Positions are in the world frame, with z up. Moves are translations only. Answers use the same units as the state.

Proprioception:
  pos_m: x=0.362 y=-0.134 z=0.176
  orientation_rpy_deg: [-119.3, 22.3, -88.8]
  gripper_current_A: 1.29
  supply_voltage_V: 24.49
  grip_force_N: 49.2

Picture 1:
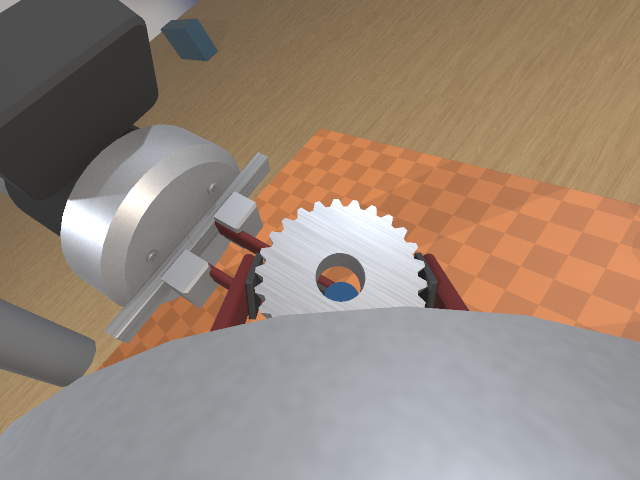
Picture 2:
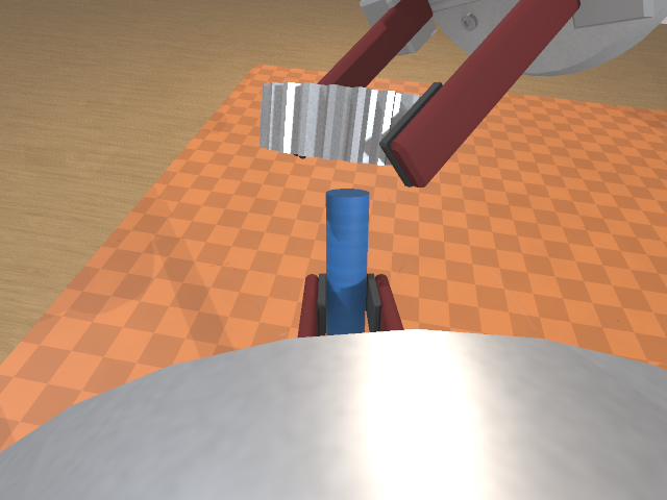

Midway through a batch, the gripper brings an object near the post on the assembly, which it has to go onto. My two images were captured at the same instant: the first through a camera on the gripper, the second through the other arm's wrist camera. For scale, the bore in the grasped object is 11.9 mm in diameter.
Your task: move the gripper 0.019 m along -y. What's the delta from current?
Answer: x=0.000 y=-0.019 z=0.000
